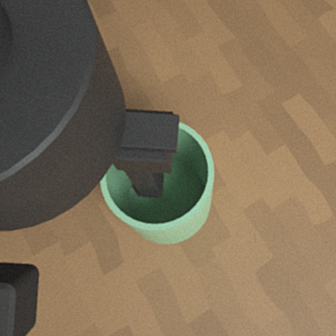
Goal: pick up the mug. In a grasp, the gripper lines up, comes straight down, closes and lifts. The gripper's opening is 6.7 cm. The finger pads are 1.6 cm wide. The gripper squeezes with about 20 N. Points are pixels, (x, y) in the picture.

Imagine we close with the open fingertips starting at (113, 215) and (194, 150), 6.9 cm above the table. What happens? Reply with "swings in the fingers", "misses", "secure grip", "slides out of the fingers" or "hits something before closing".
hits something before closing
